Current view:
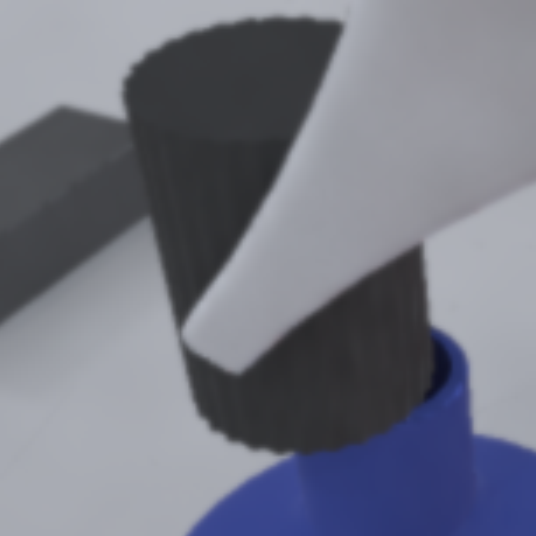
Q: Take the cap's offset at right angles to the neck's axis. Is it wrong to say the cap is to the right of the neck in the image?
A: Yes
